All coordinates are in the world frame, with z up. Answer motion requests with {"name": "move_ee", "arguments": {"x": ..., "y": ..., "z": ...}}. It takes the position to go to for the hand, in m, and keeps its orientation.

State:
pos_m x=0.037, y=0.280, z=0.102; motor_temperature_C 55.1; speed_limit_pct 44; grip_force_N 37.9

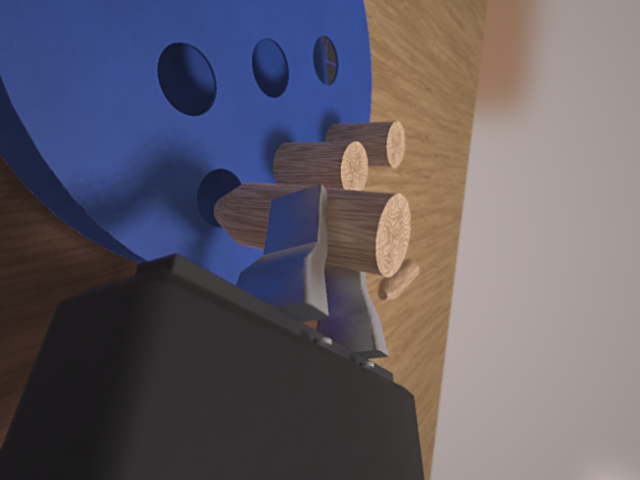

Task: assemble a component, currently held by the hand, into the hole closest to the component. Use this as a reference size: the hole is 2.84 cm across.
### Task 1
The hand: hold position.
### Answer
{"name": "move_ee", "arguments": {"x": 0.037, "y": 0.280, "z": 0.102}}
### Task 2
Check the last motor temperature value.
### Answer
55.1 C
